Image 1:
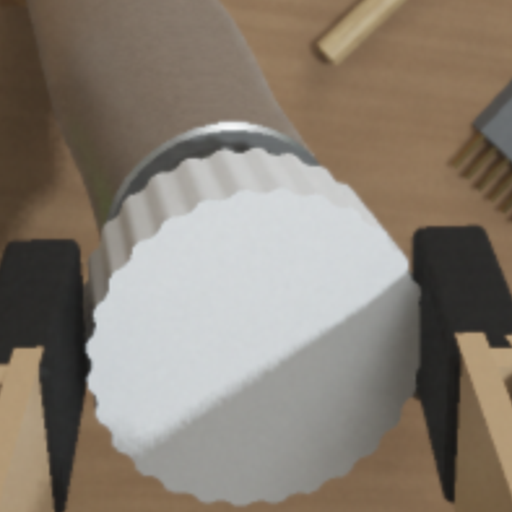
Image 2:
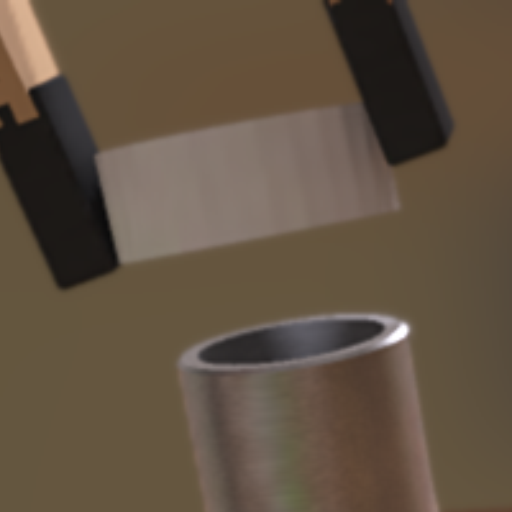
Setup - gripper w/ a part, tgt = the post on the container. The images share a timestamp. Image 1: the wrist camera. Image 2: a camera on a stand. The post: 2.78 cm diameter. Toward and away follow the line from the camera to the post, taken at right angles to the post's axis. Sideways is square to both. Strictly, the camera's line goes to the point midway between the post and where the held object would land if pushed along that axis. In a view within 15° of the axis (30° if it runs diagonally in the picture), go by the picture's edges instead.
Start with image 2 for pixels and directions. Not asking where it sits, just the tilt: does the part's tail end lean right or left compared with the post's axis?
left
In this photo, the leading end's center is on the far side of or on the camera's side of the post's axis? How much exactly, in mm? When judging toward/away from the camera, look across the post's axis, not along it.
0 mm
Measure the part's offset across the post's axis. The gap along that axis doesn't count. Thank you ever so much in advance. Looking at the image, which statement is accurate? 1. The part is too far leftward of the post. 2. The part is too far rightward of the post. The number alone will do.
1
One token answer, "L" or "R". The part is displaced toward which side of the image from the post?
L
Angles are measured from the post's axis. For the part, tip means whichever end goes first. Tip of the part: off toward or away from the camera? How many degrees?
Toward, 8°
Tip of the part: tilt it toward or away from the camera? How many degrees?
Away, 8°
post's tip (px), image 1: [223, 234]
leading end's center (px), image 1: [238, 298]
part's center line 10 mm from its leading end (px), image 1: [255, 340]
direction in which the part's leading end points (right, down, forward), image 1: [-0.18, -0.24, 0.95]
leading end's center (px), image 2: [261, 236]
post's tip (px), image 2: [291, 341]
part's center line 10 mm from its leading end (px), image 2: [242, 151]
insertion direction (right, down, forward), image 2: [0.12, 0.94, 0.33]
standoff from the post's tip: 13 mm
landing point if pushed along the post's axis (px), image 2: [280, 343]
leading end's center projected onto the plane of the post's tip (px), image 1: [212, 239]
